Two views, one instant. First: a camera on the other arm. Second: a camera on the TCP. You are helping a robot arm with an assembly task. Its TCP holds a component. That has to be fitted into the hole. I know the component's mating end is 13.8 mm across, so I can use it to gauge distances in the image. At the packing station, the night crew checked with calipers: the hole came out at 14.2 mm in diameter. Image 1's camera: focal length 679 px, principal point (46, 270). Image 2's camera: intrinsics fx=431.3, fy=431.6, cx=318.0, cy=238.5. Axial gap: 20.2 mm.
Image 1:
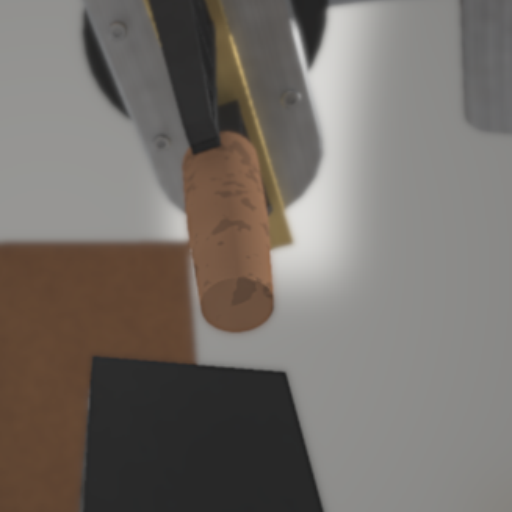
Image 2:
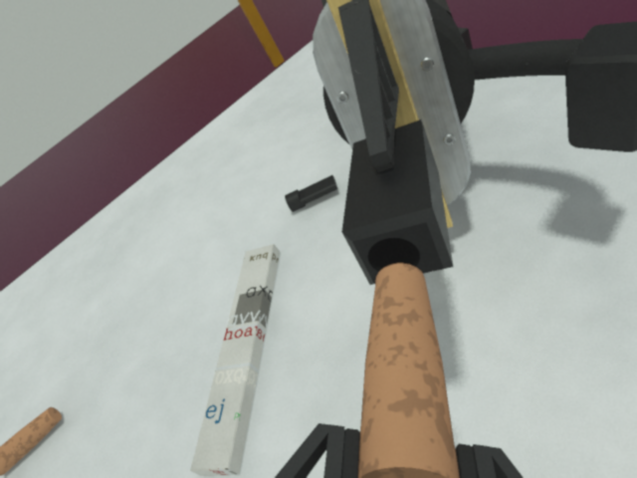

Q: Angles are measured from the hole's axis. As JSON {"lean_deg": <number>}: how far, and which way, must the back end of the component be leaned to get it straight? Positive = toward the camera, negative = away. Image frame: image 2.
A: {"lean_deg": -3}
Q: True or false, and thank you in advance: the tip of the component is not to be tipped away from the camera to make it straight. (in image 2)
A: True
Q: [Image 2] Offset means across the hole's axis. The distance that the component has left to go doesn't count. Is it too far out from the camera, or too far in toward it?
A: Too far in toward the camera, 11.4 mm.
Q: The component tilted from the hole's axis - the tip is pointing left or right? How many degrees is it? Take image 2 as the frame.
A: 0 deg
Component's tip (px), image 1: (237, 306)
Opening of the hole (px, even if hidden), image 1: (168, 428)
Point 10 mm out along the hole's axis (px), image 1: (164, 373)
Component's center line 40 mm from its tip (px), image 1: (220, 173)
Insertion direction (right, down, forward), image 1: [-0.09, 0.59, -0.80]
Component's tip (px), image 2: (400, 281)
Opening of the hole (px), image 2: (393, 257)
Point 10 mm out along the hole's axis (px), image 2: (394, 284)
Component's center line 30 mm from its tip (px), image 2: (404, 405)
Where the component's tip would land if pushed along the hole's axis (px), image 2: (398, 224)
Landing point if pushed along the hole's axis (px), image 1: (259, 409)
